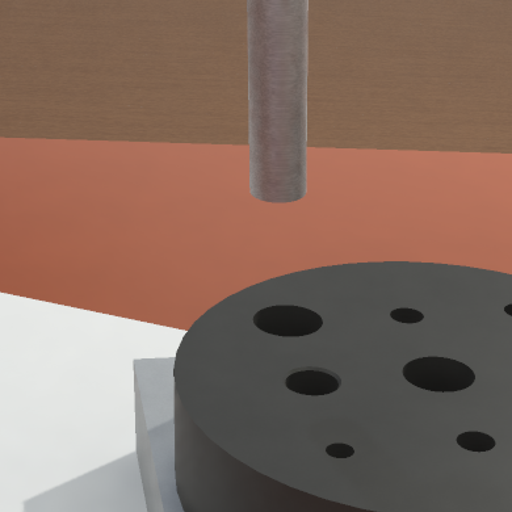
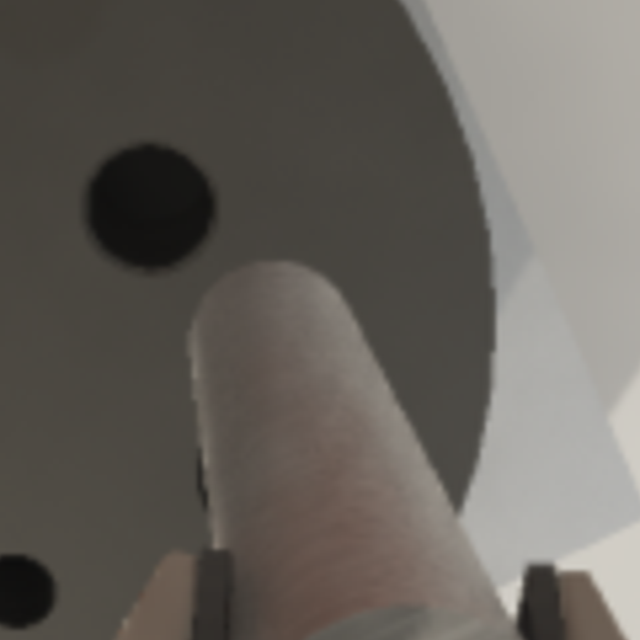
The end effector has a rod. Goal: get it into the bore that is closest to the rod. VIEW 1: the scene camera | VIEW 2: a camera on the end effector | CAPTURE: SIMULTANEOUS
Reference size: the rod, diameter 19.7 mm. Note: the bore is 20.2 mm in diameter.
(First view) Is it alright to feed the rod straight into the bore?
Not yet. Move the rod 15 mm right and 4 mm toward the camera. Then push it straight in.
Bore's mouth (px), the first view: (312, 380)
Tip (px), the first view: (278, 191)
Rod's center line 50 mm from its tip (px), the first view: (277, 48)
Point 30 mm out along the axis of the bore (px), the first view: (315, 308)
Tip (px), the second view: (272, 341)
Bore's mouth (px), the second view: (149, 208)
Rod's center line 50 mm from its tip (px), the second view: (313, 475)
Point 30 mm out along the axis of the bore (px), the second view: (146, 252)
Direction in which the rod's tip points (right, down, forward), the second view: [-0.10, -0.14, 0.98]
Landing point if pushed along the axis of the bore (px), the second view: (247, 213)
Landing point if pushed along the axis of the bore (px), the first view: (272, 373)
